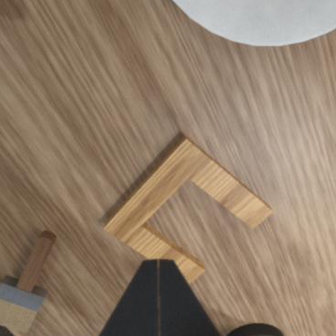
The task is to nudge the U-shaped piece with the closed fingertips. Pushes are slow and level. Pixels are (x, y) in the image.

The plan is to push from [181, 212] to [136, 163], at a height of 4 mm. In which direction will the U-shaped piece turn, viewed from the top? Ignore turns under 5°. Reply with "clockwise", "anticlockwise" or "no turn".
no turn
